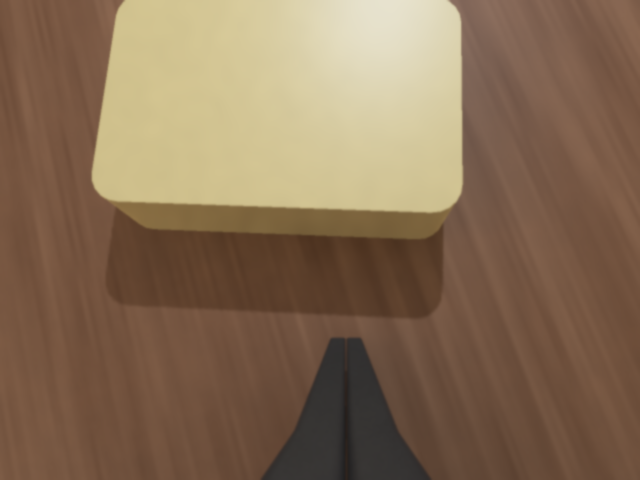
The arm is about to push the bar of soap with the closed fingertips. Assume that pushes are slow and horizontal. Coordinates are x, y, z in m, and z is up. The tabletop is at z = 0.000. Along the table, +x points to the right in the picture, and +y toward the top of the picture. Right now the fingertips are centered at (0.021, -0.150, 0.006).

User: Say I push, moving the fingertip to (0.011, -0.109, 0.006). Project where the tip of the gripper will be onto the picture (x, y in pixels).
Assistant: (305, 184)

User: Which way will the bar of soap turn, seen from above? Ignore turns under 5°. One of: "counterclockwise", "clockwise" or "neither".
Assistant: neither
